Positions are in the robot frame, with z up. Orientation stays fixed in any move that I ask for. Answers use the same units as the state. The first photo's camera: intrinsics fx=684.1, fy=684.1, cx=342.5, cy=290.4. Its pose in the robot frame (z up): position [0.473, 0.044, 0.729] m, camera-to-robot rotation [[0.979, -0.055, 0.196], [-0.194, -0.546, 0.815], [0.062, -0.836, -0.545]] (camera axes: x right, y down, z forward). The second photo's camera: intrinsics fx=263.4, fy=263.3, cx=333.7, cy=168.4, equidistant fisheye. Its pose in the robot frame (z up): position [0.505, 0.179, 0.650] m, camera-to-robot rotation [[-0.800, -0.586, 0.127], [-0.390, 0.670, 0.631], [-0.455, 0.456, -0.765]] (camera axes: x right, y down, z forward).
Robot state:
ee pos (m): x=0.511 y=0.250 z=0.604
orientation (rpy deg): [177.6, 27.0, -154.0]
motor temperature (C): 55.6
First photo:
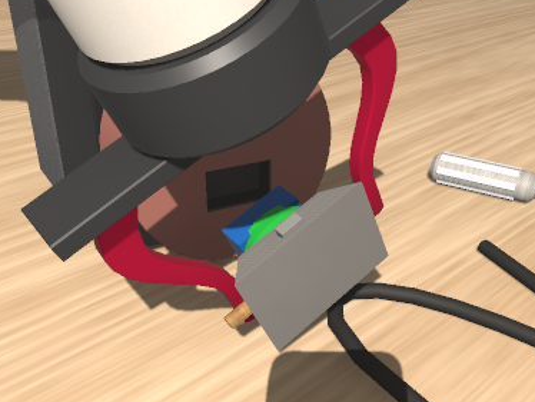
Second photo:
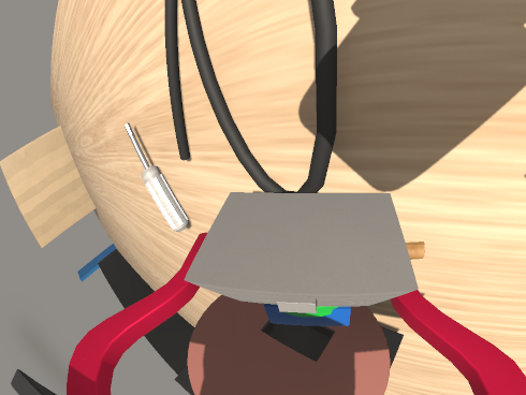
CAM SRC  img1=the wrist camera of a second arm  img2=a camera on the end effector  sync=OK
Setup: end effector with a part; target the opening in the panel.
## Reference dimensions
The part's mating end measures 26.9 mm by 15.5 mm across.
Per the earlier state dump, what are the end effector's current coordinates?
x=0.511 y=0.250 z=0.604

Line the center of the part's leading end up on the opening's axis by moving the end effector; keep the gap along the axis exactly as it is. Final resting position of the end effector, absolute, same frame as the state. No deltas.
x=0.517 y=0.252 z=0.606

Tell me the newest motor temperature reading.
55.6 C
